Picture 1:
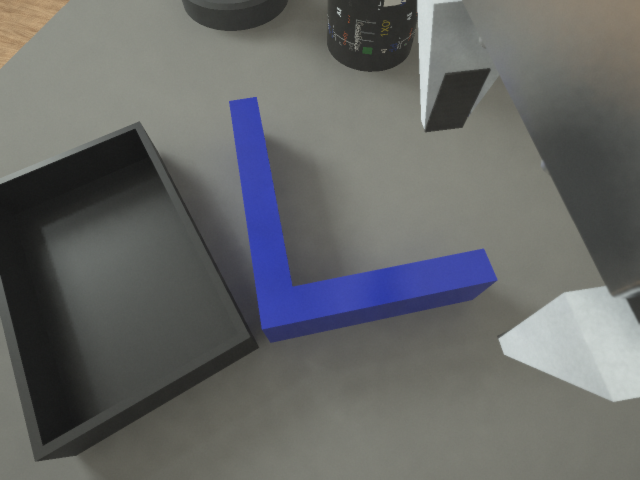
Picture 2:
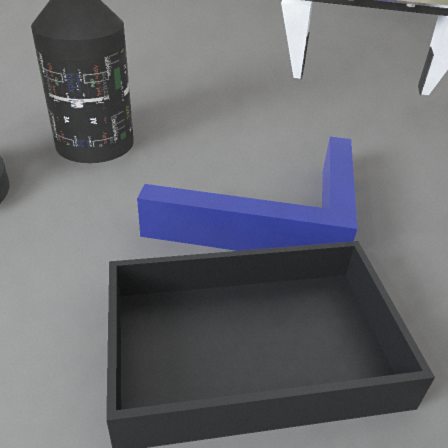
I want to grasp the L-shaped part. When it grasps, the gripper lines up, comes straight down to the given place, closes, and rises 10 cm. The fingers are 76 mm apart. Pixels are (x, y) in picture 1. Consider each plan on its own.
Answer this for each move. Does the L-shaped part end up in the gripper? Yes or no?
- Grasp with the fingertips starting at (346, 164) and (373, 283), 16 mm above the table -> No
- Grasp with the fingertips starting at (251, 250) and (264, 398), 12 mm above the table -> No
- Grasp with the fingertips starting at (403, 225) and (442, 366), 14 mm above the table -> Yes
